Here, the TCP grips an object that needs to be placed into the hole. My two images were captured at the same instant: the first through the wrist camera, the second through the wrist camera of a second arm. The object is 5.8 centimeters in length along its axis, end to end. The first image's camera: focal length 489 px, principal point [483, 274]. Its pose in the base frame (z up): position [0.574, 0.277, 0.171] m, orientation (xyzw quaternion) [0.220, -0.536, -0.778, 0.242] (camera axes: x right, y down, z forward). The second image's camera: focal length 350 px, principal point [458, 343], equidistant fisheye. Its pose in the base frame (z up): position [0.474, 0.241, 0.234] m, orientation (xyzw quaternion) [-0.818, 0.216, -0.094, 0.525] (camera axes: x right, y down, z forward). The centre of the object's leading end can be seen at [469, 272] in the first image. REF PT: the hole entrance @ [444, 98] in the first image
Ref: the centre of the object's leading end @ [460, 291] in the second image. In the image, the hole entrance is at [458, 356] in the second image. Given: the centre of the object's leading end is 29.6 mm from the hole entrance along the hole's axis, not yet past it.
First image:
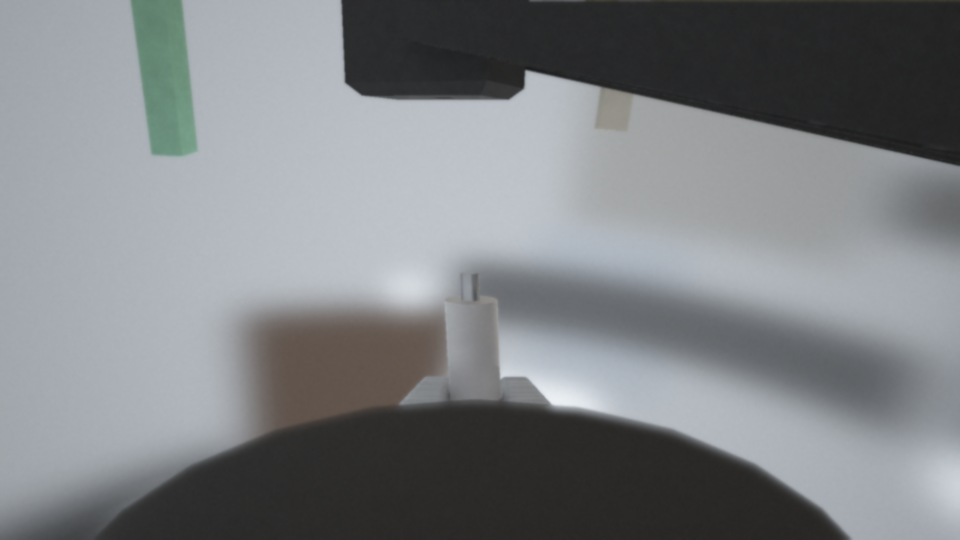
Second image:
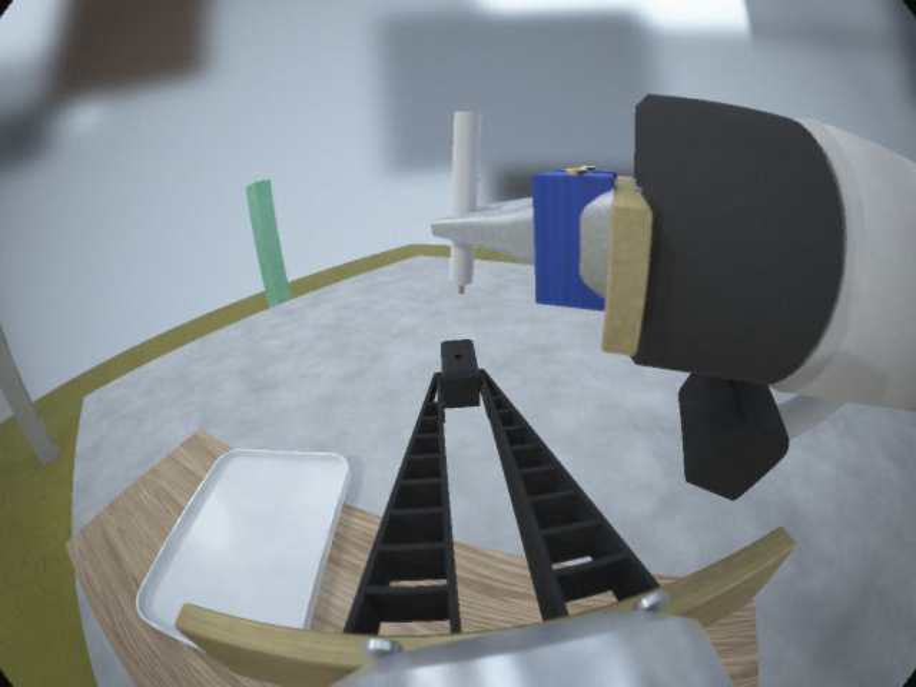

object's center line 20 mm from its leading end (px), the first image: [474, 379]
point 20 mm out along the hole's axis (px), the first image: [443, 214]
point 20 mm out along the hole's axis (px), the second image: [455, 310]
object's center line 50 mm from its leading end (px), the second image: [466, 138]
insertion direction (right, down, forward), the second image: [0.05, 0.87, 0.49]
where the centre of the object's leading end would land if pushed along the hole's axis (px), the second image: [464, 366]
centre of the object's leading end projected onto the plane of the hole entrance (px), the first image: [473, 97]
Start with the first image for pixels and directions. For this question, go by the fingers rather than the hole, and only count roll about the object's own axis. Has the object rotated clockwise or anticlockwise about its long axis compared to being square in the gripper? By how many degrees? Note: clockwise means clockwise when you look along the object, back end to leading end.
anticlockwise, 30°
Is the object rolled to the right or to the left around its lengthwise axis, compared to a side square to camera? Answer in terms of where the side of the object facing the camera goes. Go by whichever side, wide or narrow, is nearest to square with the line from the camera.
left
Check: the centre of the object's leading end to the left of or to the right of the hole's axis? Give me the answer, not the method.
right
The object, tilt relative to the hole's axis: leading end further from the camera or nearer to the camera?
further
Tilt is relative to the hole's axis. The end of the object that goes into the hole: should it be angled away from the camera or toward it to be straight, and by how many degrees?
Toward the camera, 7°
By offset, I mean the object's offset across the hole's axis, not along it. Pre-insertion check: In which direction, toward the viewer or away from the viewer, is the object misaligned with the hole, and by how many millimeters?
Toward the viewer, 5 mm
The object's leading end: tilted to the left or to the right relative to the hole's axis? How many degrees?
left, 4°
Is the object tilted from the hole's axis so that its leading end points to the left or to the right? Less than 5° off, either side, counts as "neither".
neither
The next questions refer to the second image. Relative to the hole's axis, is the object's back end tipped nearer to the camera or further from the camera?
nearer
